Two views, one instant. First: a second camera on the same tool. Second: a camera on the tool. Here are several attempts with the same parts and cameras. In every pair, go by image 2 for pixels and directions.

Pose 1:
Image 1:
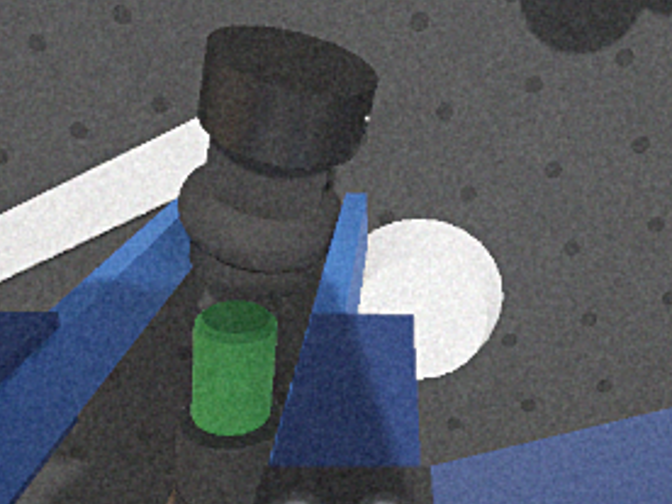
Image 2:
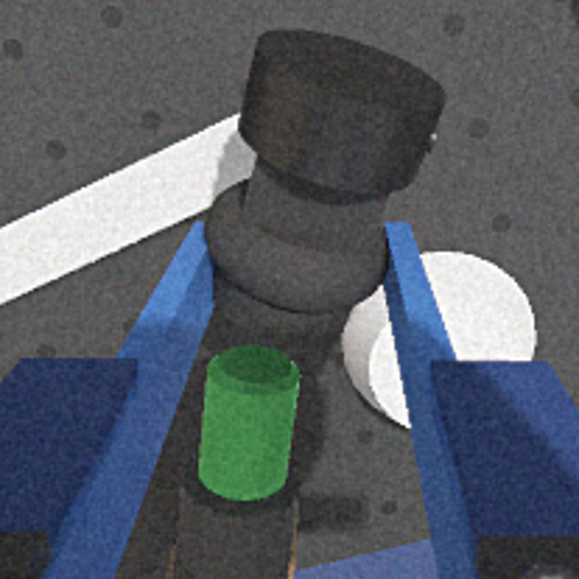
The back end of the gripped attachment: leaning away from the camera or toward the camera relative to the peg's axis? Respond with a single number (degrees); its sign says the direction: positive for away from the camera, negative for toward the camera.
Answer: -12
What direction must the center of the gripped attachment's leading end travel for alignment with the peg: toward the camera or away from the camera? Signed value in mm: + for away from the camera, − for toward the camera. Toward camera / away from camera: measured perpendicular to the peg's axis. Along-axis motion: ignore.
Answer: 2.8
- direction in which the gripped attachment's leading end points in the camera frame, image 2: [-0.28, 0.82, 0.50]

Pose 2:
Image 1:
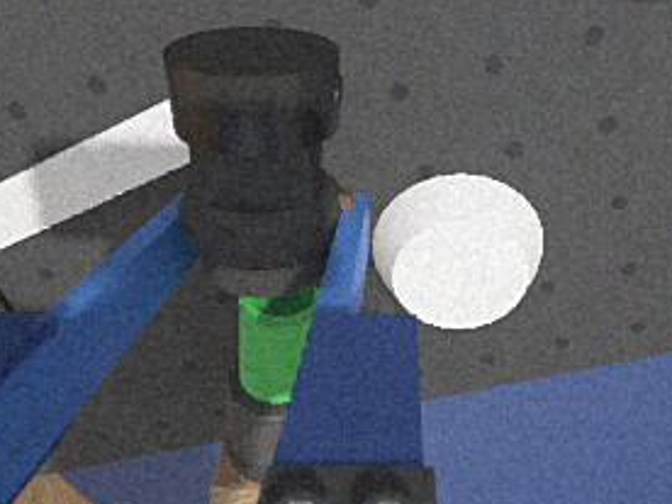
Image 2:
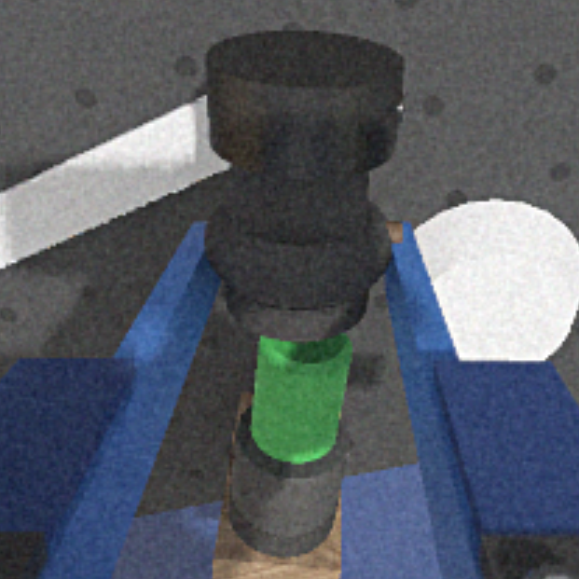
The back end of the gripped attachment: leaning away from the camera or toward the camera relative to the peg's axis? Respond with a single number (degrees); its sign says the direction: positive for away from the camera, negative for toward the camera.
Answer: 1
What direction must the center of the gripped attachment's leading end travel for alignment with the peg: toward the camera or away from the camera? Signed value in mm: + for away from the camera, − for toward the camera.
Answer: 0.6
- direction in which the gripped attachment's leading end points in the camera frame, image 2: [-0.04, 0.86, 0.51]

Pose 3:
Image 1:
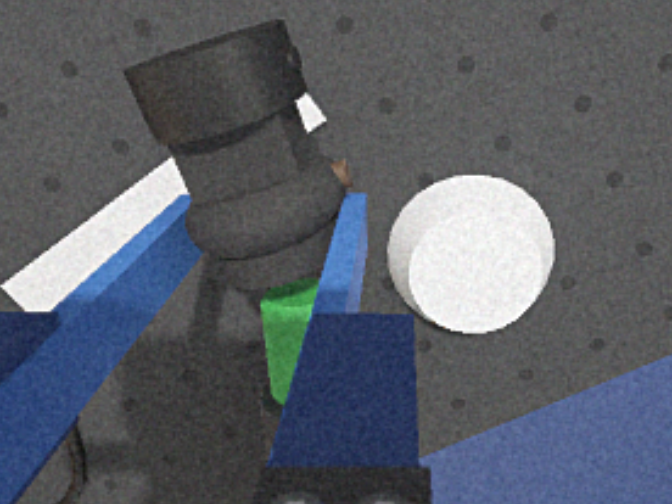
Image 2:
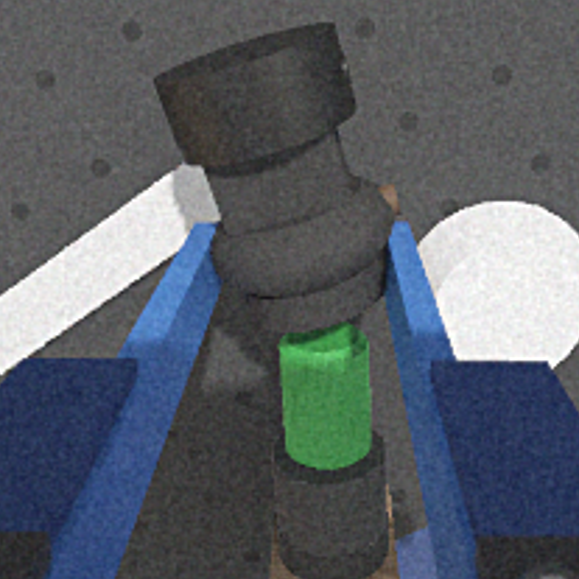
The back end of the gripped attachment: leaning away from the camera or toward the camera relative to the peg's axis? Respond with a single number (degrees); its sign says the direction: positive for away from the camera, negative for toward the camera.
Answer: -4
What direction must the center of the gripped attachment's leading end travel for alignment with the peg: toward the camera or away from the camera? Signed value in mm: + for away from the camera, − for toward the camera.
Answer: 10.4
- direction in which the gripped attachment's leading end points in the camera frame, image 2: [0.28, 0.89, 0.37]
